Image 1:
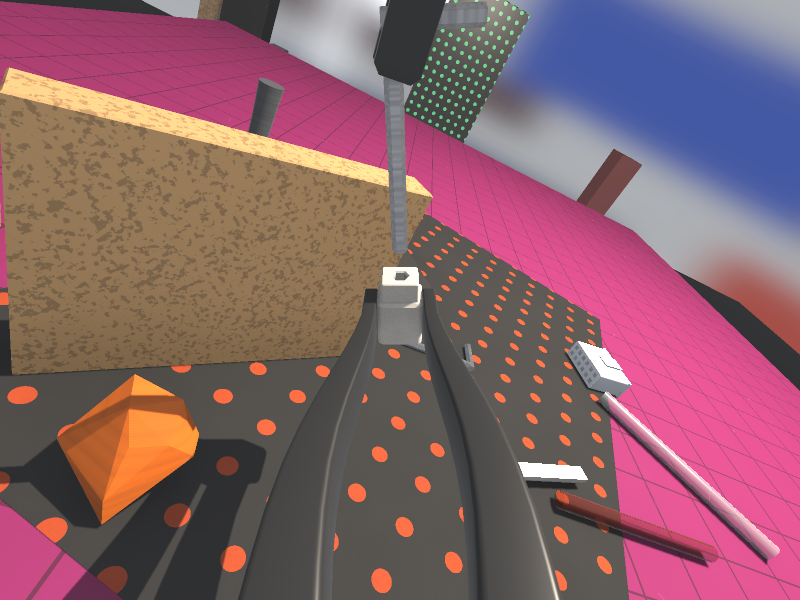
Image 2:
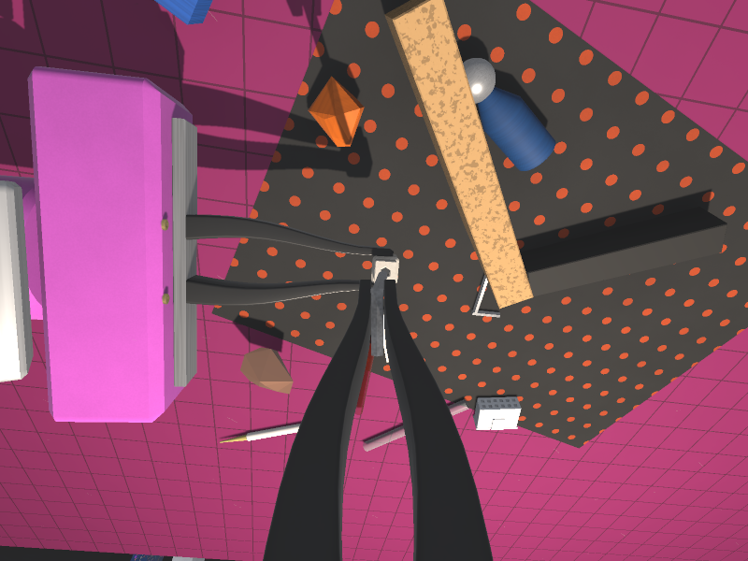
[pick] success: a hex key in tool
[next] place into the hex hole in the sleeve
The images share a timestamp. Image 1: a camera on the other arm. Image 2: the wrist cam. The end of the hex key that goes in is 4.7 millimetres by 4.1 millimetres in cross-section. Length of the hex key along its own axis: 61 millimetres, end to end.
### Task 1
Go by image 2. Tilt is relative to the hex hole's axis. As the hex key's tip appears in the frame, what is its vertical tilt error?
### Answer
Tip tilted down
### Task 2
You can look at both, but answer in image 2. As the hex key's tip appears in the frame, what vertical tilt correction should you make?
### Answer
Tip tilted up
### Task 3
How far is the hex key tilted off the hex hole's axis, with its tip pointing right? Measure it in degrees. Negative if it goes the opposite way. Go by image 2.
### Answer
+3
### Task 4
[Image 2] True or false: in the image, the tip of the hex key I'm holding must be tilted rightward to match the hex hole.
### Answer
False
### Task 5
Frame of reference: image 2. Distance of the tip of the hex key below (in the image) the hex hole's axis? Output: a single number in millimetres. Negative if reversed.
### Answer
0
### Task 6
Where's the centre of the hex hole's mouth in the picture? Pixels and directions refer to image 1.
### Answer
(400,275)
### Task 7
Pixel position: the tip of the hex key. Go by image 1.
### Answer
(400,250)
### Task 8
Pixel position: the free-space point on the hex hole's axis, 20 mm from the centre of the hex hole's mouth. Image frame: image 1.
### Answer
(400,217)
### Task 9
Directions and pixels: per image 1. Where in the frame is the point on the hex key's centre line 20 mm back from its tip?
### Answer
(397,188)
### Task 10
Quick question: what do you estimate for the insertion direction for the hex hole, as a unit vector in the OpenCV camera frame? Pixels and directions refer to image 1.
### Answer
[0.00, 0.81, 0.59]
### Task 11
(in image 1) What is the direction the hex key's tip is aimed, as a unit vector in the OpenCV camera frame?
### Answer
[0.03, 0.78, 0.63]
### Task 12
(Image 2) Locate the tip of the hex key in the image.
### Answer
(382,275)
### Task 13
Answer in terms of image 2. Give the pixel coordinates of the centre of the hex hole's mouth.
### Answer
(385,272)
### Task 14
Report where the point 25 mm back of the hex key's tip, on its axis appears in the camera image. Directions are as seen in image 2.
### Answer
(380,282)
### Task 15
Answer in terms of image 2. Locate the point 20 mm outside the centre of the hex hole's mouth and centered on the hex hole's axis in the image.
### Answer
(386,278)
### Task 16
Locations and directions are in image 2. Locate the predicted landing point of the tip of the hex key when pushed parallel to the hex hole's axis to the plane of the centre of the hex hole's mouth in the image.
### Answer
(382,272)
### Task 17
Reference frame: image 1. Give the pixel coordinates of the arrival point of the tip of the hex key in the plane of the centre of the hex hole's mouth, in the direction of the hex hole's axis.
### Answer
(400,277)
